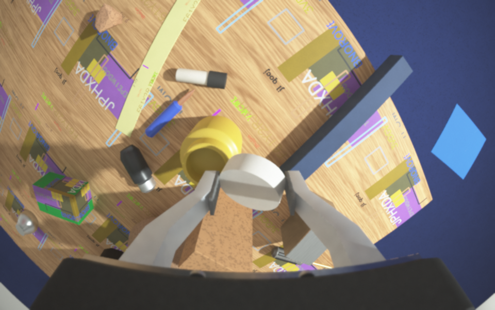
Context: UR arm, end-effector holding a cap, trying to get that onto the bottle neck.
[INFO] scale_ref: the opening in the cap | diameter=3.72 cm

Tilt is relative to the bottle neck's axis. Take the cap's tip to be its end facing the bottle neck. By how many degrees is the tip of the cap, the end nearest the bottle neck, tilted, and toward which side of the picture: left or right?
16° to the right
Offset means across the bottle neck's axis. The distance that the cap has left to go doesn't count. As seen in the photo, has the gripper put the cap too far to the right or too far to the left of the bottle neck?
It has put it too far to the right.
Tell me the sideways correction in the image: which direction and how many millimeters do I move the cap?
Left, 35.5 mm
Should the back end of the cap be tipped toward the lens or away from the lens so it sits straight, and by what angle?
Toward the lens, 30°
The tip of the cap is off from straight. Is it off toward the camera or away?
toward
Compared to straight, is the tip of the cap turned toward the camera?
Yes
